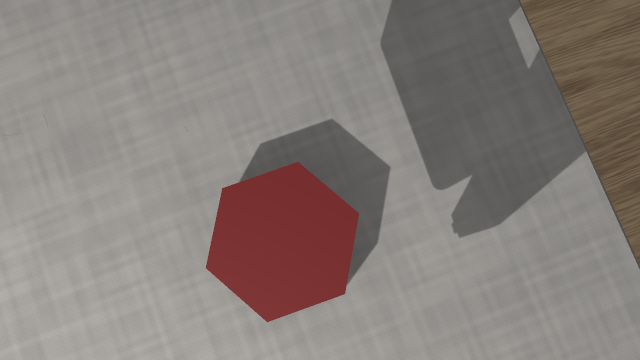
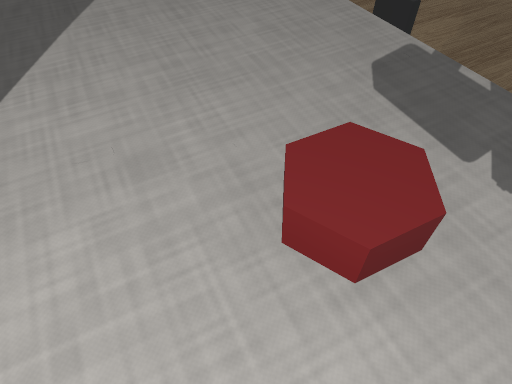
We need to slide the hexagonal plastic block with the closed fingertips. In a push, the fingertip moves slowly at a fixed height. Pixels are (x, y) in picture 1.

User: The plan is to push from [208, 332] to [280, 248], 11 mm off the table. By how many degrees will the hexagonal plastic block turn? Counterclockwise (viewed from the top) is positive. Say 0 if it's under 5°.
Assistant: 0
